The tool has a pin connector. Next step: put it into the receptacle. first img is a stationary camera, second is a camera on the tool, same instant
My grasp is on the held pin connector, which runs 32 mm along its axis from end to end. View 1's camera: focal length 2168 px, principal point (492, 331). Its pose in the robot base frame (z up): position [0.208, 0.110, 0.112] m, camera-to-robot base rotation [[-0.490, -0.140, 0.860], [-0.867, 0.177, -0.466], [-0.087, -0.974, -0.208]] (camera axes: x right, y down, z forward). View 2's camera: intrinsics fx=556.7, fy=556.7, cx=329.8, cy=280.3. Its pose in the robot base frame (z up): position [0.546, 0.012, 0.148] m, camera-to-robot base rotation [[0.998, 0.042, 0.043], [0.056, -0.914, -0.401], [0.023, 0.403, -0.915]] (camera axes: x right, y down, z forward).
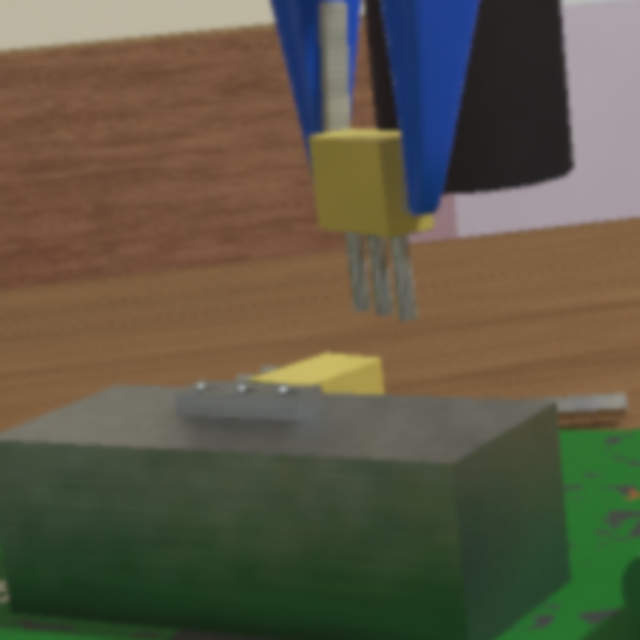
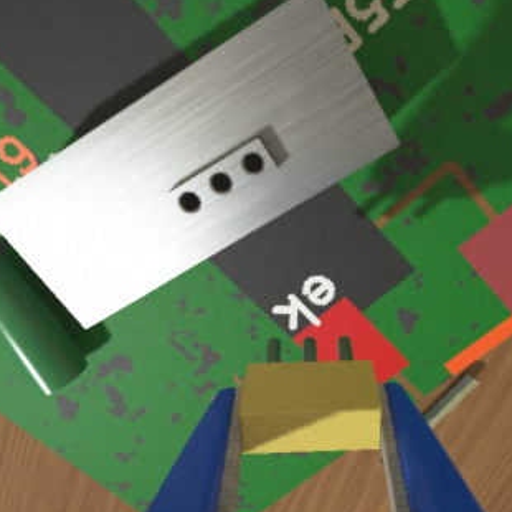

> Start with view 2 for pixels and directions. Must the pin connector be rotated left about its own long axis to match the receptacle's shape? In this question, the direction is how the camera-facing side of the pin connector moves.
Yes
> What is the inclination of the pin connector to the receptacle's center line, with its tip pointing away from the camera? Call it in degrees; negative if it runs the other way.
0
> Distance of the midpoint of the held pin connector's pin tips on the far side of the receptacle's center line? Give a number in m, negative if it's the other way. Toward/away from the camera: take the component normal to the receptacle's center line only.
0.031
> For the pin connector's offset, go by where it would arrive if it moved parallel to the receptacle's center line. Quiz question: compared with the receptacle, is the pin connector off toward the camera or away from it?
Away from it
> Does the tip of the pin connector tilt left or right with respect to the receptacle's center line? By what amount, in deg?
1° left
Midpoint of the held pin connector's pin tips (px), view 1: (384, 314)
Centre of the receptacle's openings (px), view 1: (247, 388)
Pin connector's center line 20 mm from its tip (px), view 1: (372, 202)
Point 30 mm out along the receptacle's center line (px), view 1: (226, 204)
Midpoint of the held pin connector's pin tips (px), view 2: (309, 342)
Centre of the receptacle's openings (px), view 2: (220, 183)
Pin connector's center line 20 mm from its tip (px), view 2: (310, 393)
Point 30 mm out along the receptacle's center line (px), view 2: (191, 229)
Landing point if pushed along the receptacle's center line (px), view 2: (309, 335)
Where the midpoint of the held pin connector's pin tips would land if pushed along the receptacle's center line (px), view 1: (386, 332)
